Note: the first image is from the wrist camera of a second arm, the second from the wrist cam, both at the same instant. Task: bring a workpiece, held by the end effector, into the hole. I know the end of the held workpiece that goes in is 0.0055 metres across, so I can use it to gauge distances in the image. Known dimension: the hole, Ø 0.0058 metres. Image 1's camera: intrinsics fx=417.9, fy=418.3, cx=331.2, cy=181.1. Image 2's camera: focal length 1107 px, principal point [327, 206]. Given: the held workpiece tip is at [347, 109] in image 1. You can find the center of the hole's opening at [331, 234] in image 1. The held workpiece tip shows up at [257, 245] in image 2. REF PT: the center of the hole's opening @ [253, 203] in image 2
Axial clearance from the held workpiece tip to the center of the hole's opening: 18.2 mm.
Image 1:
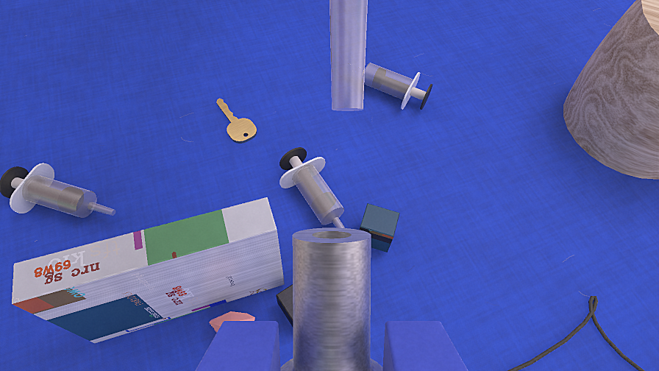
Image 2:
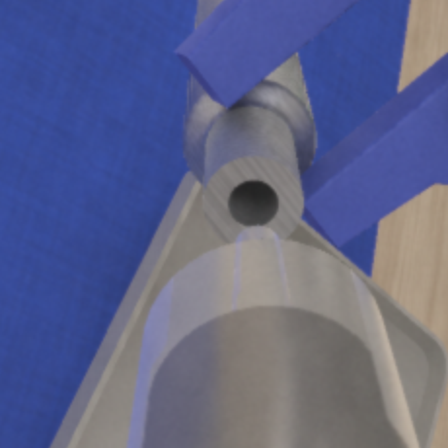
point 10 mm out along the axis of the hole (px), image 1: [331, 167]
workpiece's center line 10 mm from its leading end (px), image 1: [348, 37]
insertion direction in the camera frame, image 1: [0.00, 1.00, 0.07]
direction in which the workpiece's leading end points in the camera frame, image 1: [-0.01, 1.00, 0.07]
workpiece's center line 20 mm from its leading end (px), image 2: [264, 342]
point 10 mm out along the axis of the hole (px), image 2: [255, 238]
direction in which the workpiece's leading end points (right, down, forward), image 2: [-0.08, -0.36, 0.93]
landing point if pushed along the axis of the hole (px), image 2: [253, 181]
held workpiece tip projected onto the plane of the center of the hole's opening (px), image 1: [347, 236]
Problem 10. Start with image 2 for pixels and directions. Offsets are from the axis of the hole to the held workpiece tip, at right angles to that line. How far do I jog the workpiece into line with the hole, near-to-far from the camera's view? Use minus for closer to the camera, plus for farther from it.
+3 mm
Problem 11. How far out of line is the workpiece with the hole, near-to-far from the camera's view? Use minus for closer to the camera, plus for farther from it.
-3 mm
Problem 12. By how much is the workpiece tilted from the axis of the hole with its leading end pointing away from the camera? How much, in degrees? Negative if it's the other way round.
0.6
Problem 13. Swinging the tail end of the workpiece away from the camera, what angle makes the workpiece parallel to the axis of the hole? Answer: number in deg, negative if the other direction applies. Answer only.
0.6
